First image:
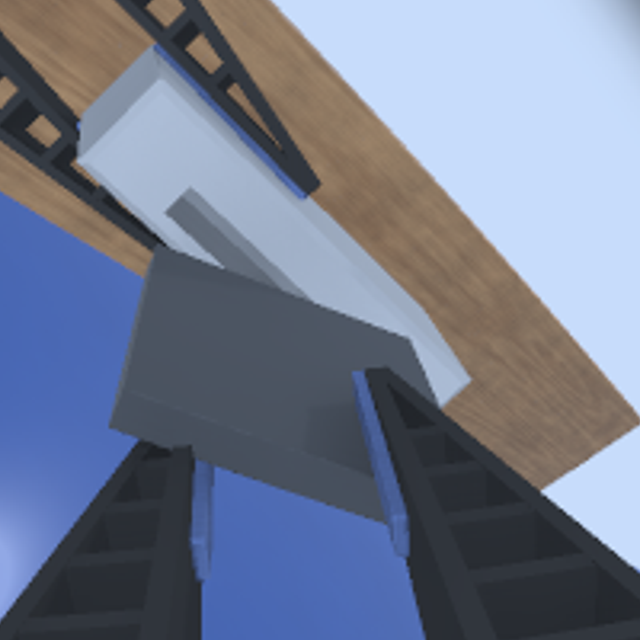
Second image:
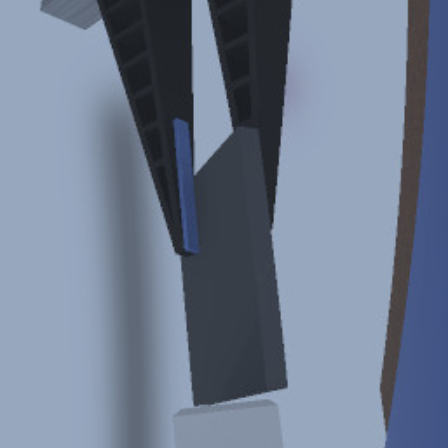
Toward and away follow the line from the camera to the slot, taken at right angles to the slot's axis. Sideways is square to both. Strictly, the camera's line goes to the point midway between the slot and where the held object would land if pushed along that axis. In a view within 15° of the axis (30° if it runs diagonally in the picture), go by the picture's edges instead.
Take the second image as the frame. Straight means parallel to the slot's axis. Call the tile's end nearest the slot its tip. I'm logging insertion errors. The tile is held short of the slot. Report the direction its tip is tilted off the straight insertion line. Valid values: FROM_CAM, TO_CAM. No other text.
FROM_CAM
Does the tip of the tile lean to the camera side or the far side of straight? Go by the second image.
It leans to the far side, by 7.1°.
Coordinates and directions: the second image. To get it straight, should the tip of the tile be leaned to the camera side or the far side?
Lean it 7.1° to the camera side.
